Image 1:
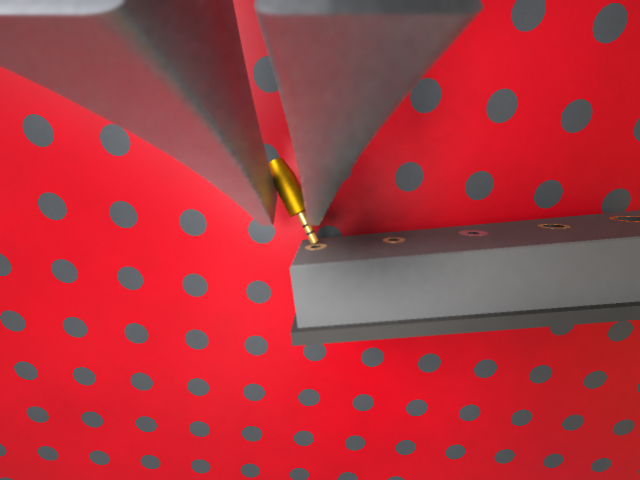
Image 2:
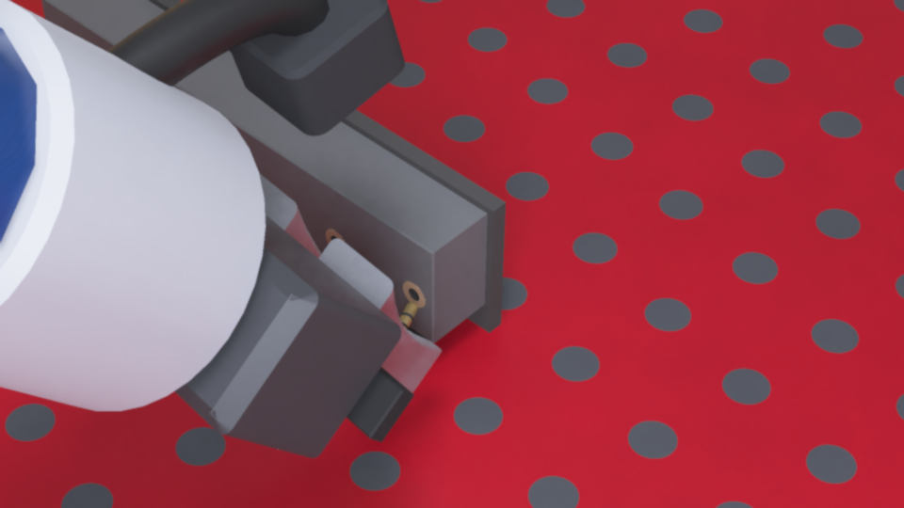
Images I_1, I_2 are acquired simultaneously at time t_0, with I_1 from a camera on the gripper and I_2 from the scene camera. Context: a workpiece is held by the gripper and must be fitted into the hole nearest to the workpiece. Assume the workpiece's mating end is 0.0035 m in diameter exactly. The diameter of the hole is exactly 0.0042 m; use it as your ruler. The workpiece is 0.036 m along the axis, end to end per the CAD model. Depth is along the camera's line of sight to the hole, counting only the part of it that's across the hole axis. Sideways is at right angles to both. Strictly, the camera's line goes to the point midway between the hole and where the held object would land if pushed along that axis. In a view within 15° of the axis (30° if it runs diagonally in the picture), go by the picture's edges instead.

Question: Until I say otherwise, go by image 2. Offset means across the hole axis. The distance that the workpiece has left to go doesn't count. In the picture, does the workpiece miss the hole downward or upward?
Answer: It misses downward in the picture.
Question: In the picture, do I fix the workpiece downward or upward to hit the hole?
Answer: Fix it upward in the picture.
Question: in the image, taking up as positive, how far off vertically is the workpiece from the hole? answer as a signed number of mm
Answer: -2 mm
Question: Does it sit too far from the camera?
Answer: Yes.
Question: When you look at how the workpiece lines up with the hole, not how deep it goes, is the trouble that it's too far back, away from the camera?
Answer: Yes
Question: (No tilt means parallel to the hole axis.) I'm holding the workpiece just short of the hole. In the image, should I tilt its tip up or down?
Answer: Down
